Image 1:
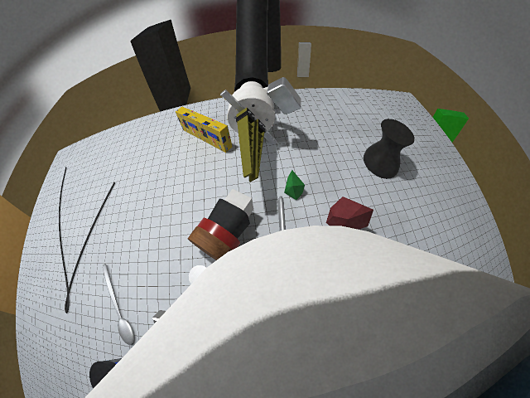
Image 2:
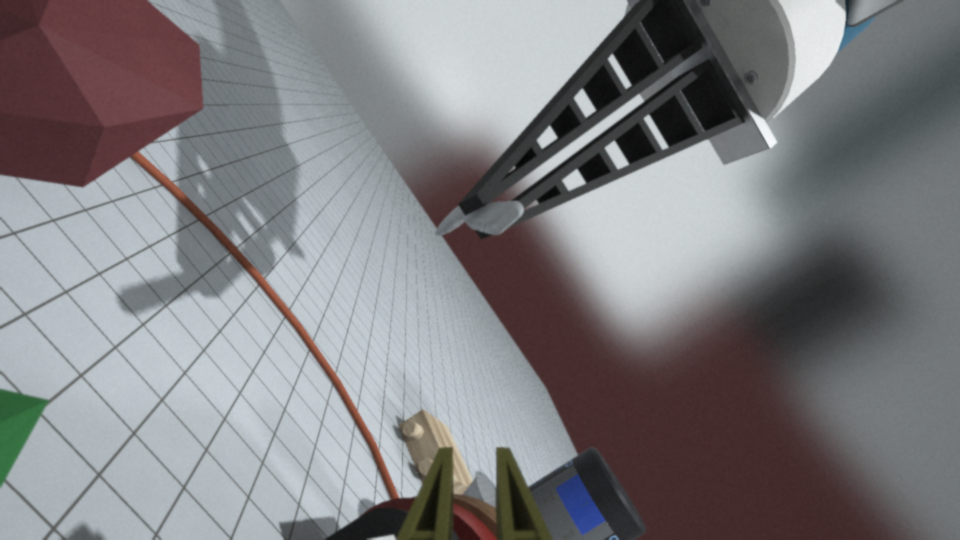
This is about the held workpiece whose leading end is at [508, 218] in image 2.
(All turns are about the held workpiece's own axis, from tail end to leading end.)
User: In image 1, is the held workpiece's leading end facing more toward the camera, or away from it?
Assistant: Away
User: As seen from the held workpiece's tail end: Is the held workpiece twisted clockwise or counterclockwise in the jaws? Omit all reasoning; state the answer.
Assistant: Clockwise
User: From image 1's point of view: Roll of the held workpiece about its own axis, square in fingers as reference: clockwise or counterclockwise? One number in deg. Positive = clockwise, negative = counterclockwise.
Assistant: +7
